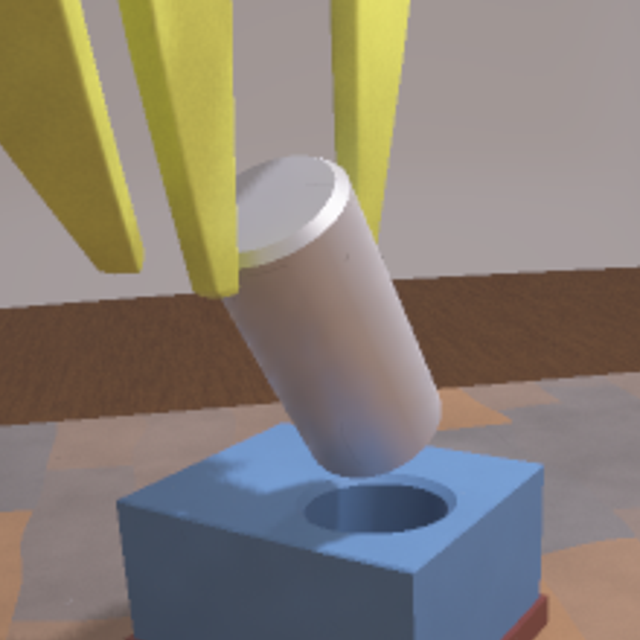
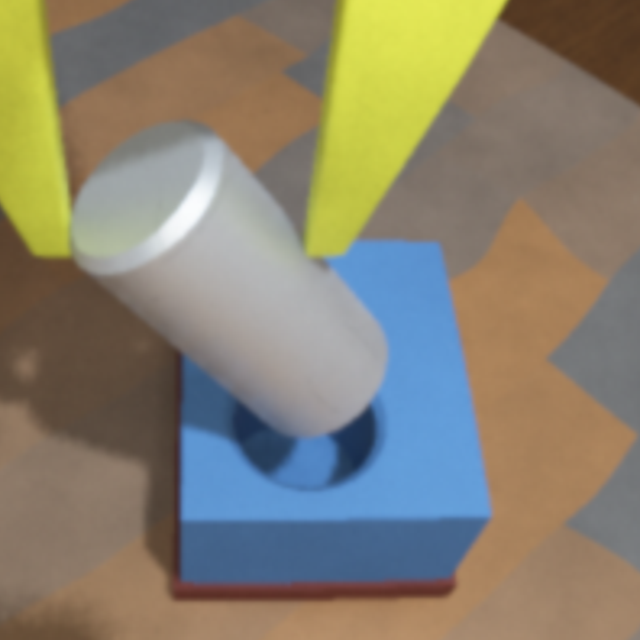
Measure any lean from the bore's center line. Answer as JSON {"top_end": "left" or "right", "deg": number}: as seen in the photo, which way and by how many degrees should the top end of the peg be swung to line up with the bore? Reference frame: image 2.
{"top_end": "right", "deg": 34}
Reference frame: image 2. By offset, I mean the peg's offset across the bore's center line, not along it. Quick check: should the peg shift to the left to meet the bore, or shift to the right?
It should shift to the left.
